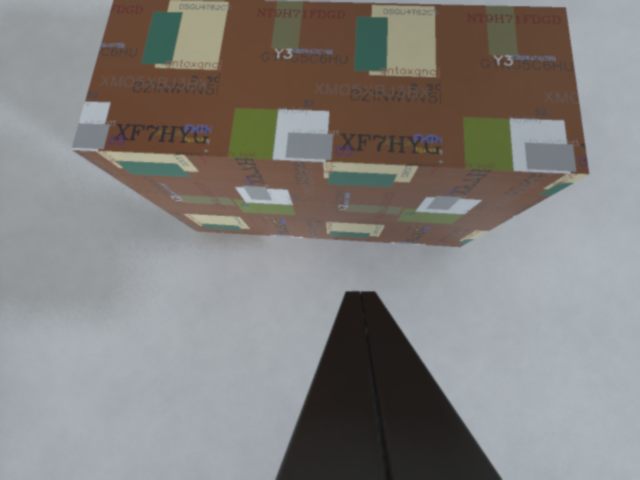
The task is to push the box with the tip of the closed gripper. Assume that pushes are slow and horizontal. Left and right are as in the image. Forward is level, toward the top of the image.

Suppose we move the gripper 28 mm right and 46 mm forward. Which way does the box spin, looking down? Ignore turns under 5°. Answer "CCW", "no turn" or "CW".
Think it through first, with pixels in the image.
The push goes from [359, 297] to [430, 174].
In the image, it goes mostly up.
The center of mass is at [328, 151]. Projected to the push's height, it's at [328, 162].
The push's line passes right of the center of mass.
Pushing up, right of the center of mass, turns it counterclockwise.
Answer: CCW

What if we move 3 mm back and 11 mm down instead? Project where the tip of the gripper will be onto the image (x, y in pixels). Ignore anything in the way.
[357, 306]

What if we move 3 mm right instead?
[369, 297]

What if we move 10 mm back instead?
[360, 327]

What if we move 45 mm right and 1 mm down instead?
[488, 297]

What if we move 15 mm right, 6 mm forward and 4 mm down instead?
[399, 282]
